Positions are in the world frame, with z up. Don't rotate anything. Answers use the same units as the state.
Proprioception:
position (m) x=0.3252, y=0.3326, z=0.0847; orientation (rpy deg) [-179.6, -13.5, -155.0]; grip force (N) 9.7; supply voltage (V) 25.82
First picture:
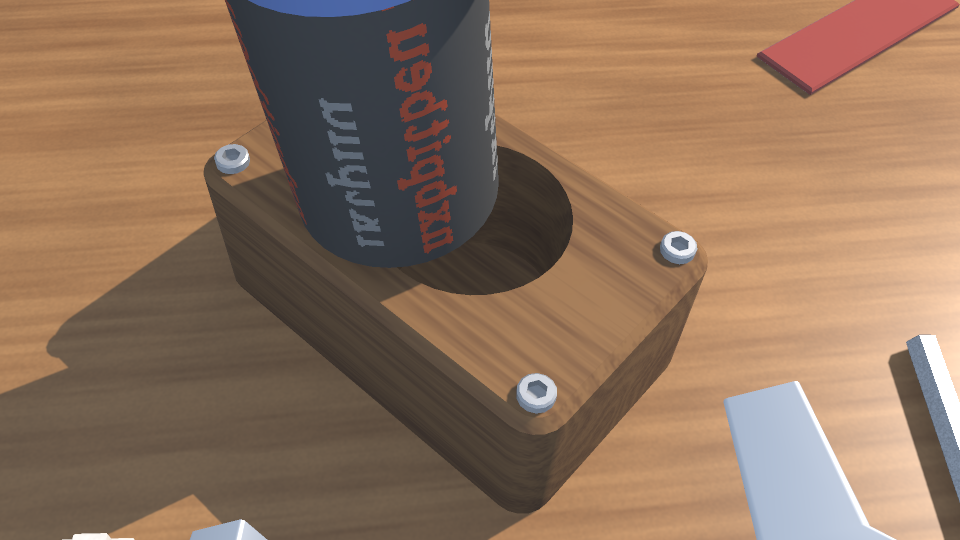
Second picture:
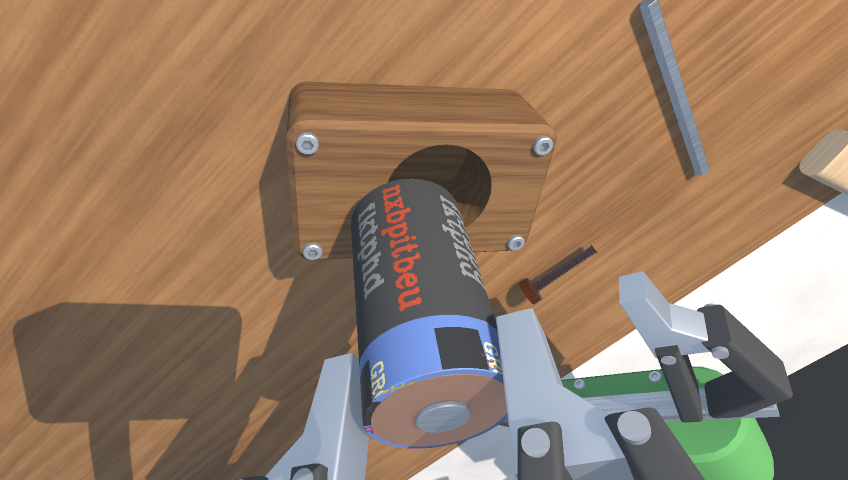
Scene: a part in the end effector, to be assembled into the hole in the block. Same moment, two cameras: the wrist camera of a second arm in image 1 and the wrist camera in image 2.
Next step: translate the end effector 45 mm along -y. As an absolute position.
x=0.3252, y=0.2876, z=0.0847
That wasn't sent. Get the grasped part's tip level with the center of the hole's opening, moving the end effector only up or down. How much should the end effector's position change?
x=0.0000, y=0.0000, z=-0.0045
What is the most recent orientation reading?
[-179.6, -13.5, -155.0]
